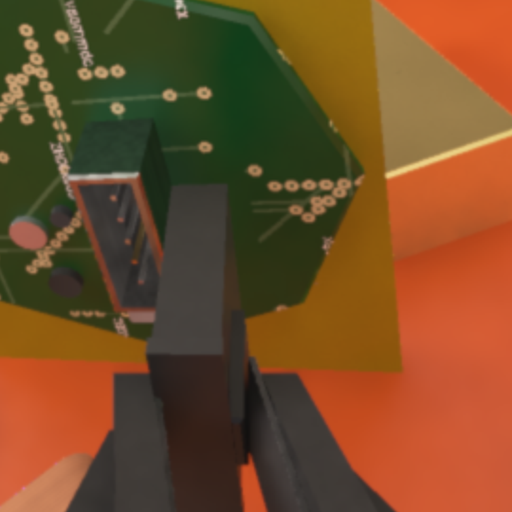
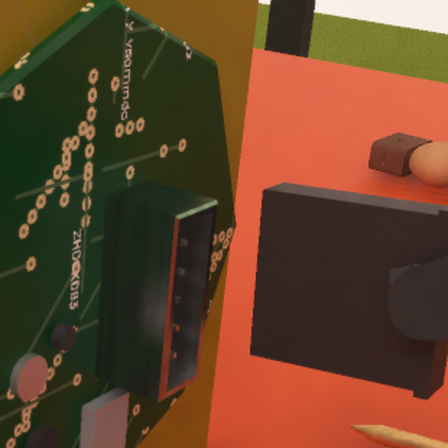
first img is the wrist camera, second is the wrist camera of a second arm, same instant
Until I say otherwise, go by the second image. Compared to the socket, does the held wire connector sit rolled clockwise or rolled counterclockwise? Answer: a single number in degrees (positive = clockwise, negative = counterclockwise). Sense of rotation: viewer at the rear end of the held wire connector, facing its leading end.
4
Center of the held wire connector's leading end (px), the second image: (265, 269)

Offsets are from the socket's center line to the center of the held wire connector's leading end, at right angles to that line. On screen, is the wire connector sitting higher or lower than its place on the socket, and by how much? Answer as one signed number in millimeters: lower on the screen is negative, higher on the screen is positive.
+7.9 mm

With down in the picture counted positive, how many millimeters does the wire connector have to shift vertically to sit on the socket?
7.9 mm
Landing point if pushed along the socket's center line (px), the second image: (239, 261)
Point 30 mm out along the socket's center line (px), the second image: (386, 371)
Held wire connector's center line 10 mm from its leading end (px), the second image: (330, 281)

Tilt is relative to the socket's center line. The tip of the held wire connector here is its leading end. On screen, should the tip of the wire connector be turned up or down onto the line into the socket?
up

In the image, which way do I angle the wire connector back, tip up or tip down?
Tip up
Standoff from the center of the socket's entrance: 4.3 mm
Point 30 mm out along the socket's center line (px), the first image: (73, 452)

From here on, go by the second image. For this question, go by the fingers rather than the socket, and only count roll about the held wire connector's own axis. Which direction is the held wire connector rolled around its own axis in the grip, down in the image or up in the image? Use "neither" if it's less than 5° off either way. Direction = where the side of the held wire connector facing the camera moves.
Down
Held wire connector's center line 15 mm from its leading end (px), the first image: (203, 350)

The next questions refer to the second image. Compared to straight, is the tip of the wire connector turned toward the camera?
Yes
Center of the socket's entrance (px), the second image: (189, 303)
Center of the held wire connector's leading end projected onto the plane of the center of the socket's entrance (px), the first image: (212, 233)
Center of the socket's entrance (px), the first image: (125, 249)
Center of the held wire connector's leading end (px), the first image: (209, 258)
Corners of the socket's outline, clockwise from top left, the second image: (182, 224), (213, 211), (195, 375), (166, 392)

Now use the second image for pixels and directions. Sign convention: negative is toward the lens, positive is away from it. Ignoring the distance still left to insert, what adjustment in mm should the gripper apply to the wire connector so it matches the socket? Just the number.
-10.5

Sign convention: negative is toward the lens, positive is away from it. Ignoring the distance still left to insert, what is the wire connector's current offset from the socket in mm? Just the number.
10.5

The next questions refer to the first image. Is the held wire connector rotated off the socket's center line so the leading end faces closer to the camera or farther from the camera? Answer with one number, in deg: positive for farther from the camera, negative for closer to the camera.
6

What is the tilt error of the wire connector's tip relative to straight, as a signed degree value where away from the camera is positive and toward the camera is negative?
+6°
